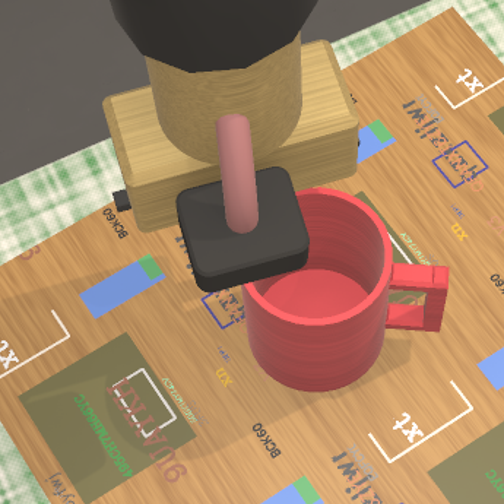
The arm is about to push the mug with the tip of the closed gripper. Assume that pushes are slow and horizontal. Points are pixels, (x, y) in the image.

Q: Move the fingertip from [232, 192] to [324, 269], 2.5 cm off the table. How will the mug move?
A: It slides, and turns clockwise by about 10° (seen from above).
